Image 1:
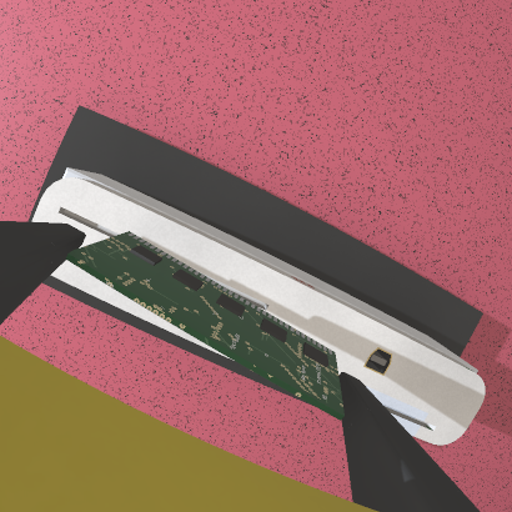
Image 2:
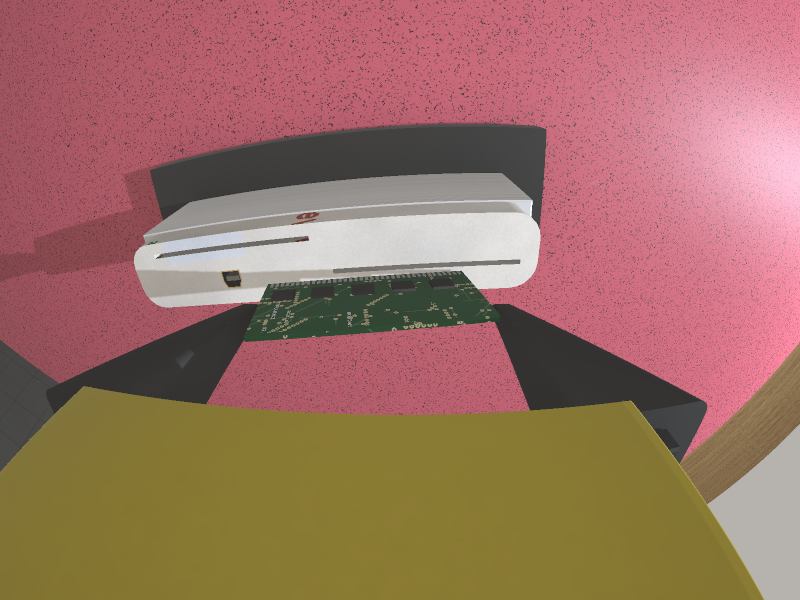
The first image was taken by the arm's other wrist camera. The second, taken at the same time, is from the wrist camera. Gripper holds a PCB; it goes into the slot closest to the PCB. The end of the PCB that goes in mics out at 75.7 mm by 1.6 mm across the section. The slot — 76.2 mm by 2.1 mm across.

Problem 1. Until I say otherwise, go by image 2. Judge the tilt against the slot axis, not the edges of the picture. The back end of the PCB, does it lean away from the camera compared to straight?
No
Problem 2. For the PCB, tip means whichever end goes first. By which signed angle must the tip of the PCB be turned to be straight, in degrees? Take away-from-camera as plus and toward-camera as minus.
-8.0°
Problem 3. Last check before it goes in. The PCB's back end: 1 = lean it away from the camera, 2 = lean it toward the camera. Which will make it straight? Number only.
1
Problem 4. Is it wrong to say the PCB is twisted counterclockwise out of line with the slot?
Yes
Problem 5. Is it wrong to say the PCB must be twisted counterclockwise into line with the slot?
No
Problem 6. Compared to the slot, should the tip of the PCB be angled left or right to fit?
Right.
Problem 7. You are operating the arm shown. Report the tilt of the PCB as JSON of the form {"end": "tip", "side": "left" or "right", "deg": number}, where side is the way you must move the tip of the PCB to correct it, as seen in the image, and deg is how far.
{"end": "tip", "side": "right", "deg": 8.2}
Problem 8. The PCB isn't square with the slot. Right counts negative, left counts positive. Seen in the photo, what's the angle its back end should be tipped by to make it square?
8.2°
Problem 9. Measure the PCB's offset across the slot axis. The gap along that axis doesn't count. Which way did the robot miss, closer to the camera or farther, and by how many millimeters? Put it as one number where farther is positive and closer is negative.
+1.9 mm
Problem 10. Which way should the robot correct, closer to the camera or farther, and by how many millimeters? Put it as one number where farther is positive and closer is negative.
-1.9 mm
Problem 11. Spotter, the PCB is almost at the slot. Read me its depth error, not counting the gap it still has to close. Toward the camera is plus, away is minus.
-1.9 mm
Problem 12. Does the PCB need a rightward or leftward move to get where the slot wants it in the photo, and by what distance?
Rightward, 24.1 mm
